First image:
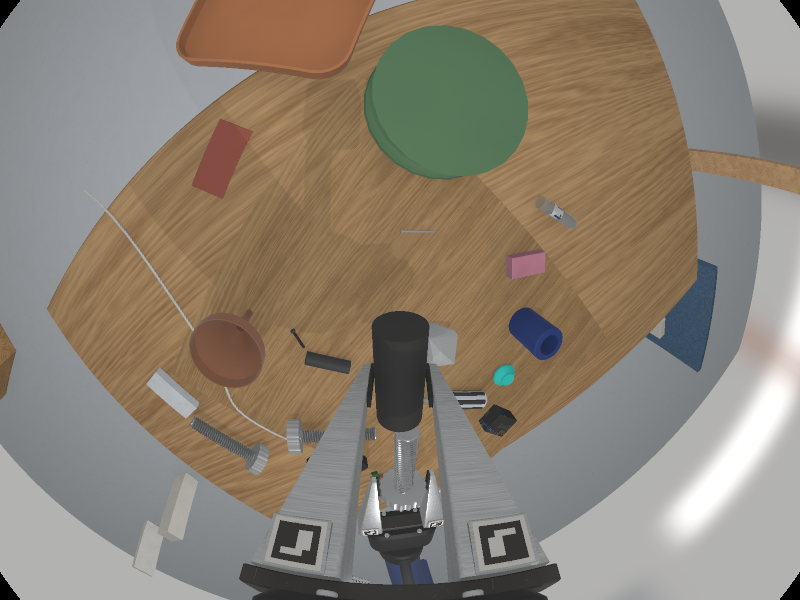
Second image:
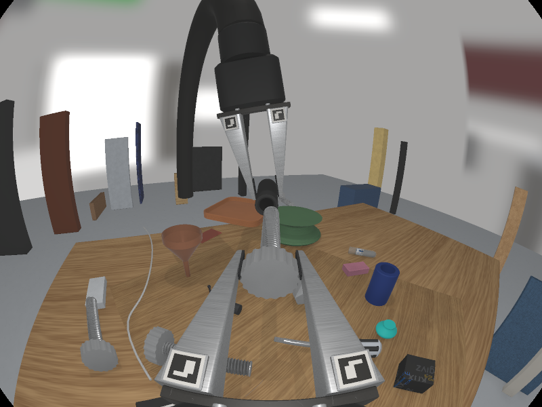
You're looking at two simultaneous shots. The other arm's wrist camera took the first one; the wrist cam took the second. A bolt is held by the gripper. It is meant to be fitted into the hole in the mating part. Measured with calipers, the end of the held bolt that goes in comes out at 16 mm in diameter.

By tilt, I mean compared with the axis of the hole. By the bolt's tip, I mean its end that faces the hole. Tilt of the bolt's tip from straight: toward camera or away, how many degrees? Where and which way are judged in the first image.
Toward, 2°
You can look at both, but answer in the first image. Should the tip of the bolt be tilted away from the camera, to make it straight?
Yes
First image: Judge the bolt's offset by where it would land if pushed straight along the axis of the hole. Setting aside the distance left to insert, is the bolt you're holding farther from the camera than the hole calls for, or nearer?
Farther
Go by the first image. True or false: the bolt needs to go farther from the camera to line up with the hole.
False
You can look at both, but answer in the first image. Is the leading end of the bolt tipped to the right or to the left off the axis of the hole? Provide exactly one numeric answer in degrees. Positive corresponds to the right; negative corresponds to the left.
1
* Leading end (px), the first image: (407, 430)
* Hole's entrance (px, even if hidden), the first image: (399, 414)
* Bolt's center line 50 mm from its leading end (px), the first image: (404, 468)
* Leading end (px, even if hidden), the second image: (271, 212)
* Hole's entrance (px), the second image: (266, 205)
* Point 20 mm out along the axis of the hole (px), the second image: (266, 213)
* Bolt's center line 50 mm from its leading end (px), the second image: (270, 241)
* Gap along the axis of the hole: 17 mm
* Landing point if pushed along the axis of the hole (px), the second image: (271, 206)
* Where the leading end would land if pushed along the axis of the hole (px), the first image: (408, 413)
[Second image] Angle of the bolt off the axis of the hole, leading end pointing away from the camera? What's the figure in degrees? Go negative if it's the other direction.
-2
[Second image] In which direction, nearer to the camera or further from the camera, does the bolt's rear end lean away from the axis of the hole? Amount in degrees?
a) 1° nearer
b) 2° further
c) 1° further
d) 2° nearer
b
